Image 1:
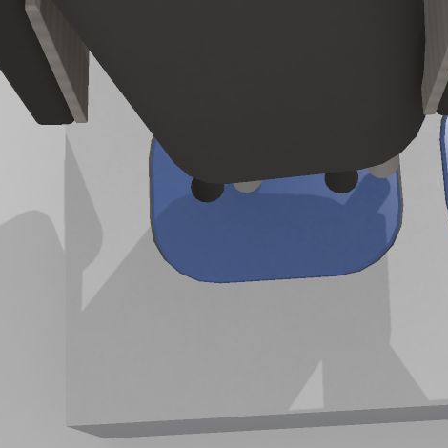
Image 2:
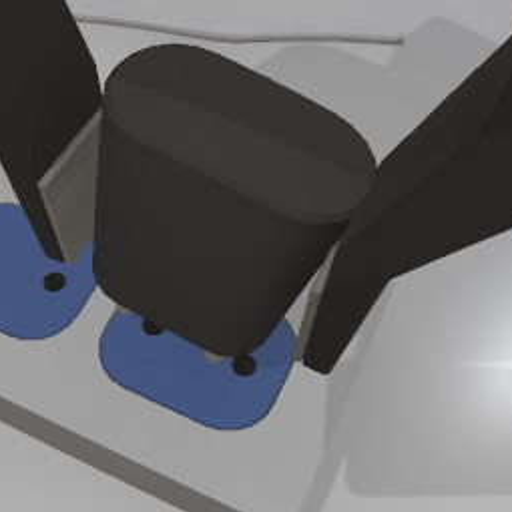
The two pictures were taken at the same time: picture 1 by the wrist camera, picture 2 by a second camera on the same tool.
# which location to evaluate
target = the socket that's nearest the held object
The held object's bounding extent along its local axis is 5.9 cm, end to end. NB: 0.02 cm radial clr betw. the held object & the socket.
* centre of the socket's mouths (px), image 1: (274, 181)
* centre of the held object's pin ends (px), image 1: (314, 172)
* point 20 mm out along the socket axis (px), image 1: (265, 117)
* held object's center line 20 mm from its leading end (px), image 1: (289, 103)
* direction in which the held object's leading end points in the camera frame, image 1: [0.19, 0.21, 0.96]
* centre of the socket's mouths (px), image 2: (198, 344)
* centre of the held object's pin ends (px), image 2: (170, 329)
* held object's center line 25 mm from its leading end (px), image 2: (192, 266)
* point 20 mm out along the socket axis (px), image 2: (205, 289)
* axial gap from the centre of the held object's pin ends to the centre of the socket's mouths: 2 mm
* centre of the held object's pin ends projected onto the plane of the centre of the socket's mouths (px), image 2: (170, 333)
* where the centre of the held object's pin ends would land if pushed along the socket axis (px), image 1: (314, 177)

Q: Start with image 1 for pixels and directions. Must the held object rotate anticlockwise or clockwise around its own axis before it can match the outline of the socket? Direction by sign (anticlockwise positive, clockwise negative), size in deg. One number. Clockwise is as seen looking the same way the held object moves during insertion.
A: 1

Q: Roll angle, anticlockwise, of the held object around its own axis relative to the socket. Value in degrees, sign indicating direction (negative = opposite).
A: -1

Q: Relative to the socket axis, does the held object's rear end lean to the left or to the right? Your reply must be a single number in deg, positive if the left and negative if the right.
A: 8

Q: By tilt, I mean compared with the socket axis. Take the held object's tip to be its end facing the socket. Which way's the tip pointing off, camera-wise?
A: Toward the camera.

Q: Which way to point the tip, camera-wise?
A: Away from the camera.

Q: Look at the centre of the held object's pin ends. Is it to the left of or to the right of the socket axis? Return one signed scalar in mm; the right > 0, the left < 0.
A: 6

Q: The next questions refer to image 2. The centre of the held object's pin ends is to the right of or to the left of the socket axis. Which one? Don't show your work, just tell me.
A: left

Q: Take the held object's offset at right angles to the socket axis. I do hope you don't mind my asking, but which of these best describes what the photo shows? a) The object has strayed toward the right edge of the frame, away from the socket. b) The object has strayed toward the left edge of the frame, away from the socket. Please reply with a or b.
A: b
